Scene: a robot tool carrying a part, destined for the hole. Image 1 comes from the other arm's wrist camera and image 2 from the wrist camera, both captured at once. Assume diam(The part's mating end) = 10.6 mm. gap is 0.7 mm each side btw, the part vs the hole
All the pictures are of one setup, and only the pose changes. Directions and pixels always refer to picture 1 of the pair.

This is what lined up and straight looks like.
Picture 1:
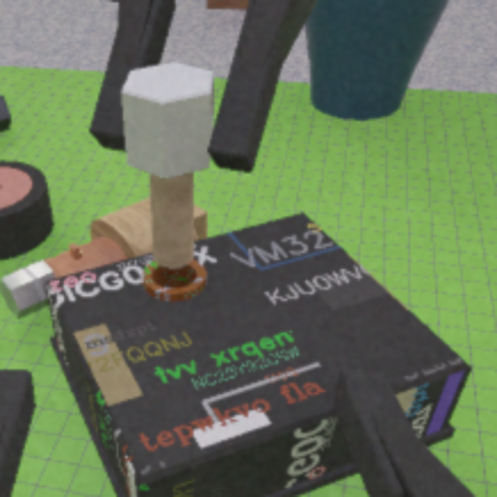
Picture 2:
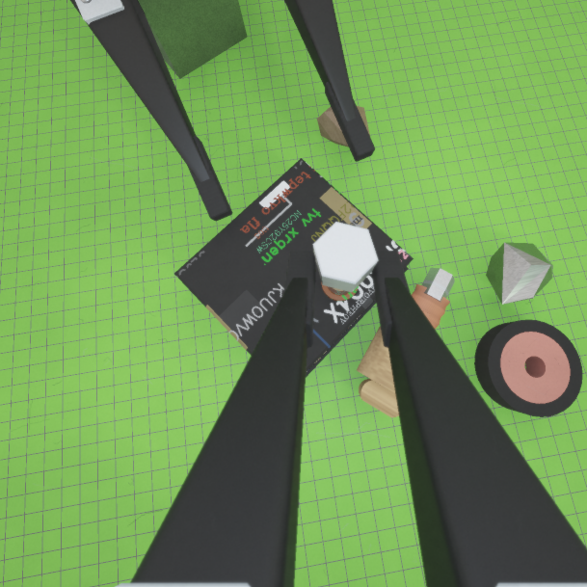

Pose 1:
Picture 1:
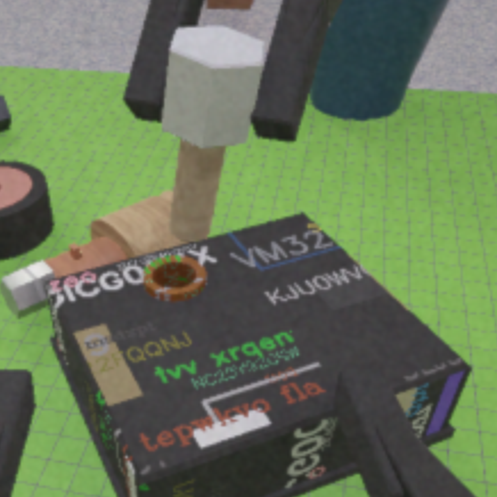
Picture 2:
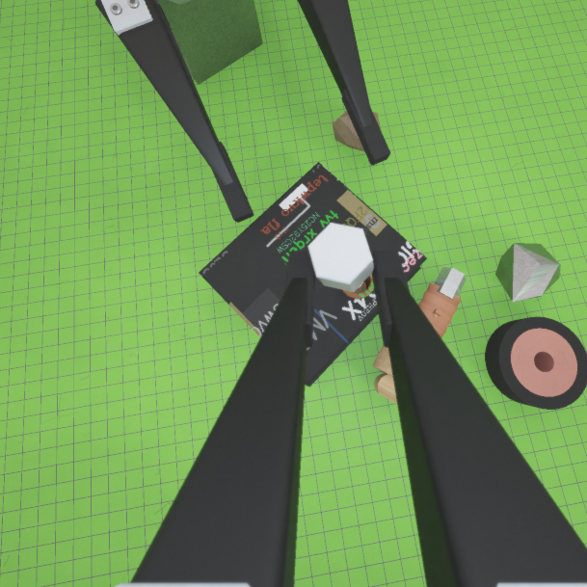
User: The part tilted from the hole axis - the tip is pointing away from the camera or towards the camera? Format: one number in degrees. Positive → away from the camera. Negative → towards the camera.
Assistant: 3

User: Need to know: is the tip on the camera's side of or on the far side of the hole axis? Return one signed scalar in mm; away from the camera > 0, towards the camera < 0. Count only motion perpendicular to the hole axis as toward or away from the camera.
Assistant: 0.3

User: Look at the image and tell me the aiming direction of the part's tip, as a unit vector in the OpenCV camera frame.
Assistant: [-0.10, 0.66, 0.74]

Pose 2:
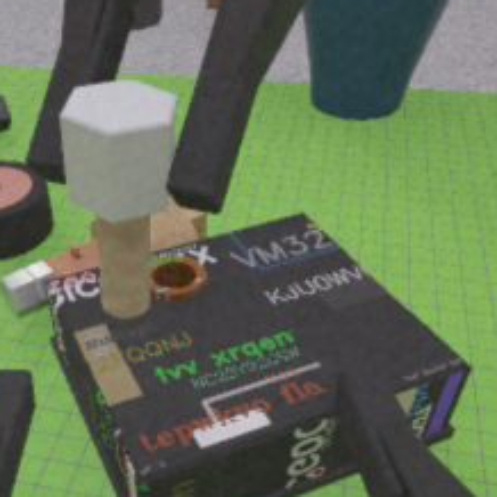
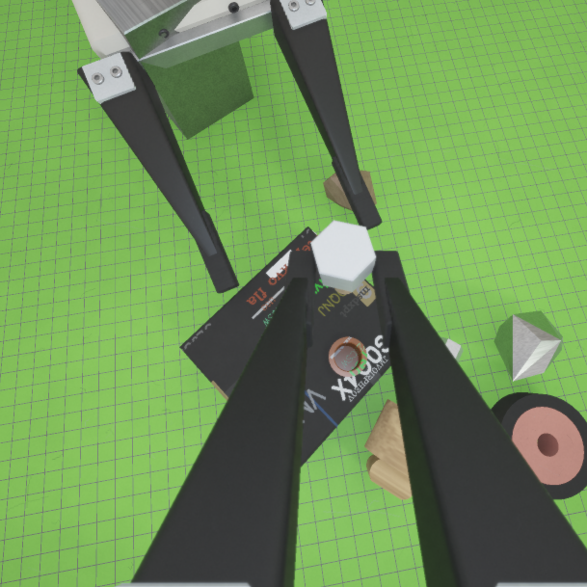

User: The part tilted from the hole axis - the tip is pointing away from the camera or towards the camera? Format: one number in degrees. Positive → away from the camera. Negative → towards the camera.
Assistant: 2

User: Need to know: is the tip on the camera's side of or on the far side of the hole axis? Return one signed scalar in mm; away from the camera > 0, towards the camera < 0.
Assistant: -27.9

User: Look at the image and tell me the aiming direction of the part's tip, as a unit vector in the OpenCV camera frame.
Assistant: [-0.01, 0.69, 0.73]

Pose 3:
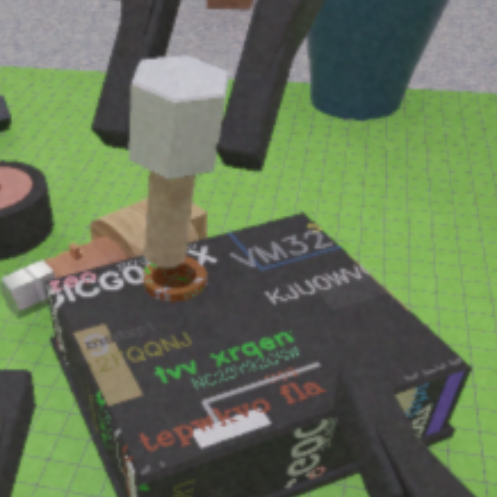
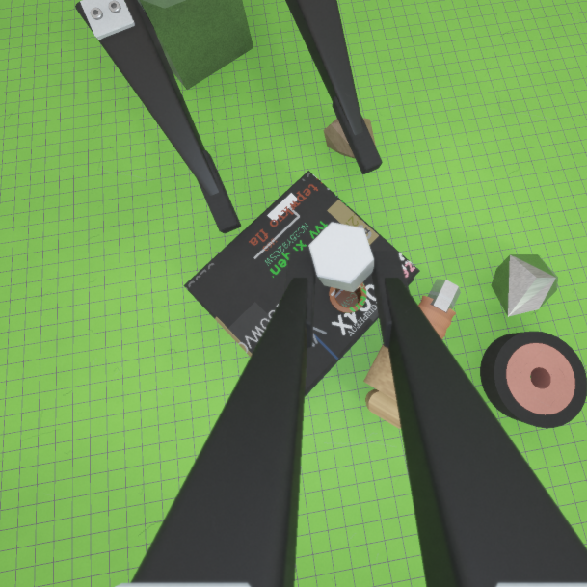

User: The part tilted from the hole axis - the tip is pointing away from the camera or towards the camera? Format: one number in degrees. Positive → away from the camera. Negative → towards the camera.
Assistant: 3

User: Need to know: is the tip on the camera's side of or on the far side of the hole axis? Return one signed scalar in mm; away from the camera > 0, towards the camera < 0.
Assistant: -4.3

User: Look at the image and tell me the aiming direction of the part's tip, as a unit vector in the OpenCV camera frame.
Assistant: [-0.07, 0.66, 0.74]

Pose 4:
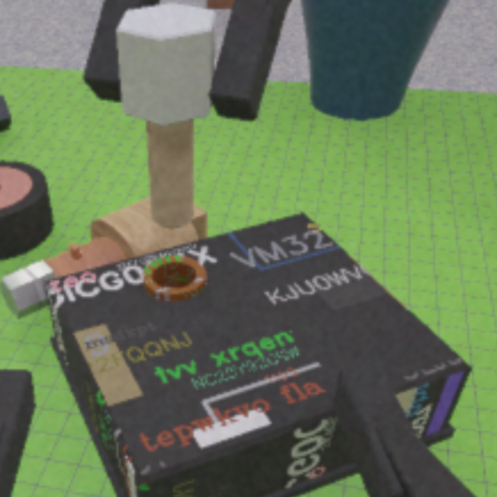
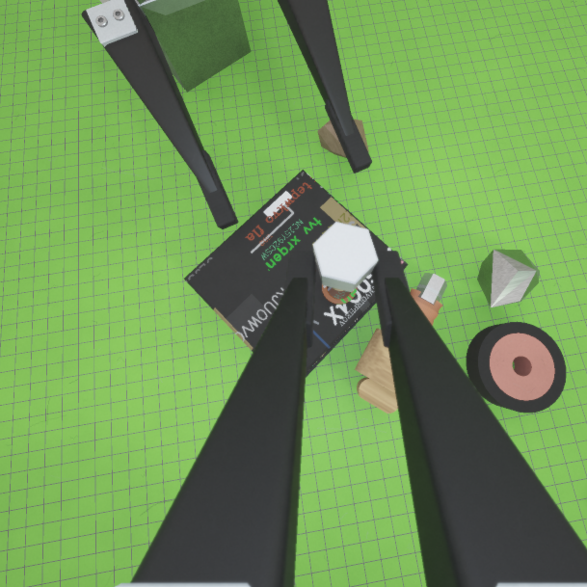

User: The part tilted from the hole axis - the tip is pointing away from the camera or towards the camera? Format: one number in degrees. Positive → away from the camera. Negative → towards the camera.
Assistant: 0

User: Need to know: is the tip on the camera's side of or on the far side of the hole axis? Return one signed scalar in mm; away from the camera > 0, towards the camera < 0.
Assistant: 0.0

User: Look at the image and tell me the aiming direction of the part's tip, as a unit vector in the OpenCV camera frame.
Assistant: [0.04, 0.70, 0.71]

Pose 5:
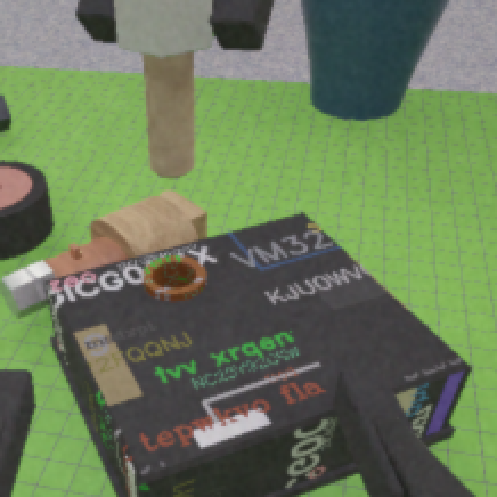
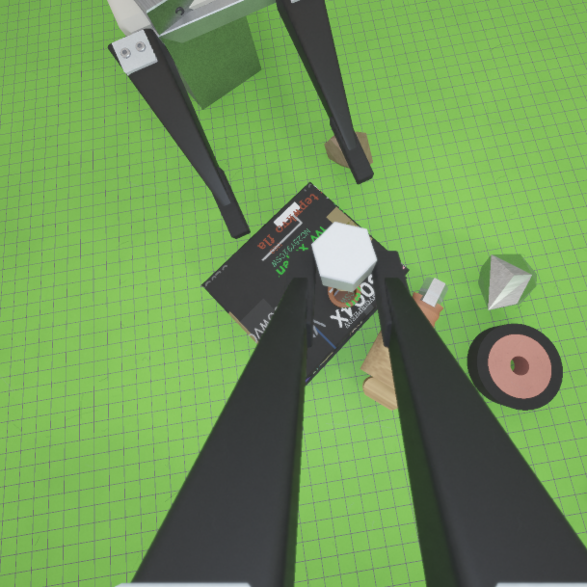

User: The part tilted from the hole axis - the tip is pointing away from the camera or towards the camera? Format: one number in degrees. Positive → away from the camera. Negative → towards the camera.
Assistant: 0

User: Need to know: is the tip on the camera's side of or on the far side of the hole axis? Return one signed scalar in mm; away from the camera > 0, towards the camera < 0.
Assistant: -0.1

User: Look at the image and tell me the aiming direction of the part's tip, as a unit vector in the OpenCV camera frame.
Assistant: [0.05, 0.71, 0.71]
